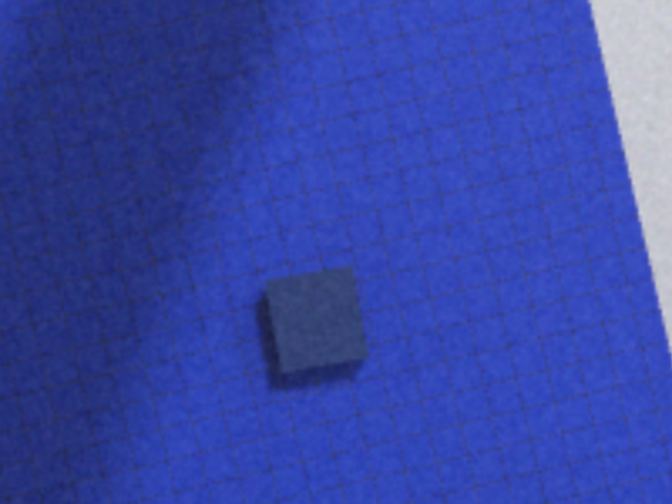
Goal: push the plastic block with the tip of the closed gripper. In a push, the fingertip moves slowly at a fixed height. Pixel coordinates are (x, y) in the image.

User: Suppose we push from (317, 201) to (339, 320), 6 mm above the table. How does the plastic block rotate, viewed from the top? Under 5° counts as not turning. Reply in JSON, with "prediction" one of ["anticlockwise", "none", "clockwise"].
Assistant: {"prediction": "clockwise"}
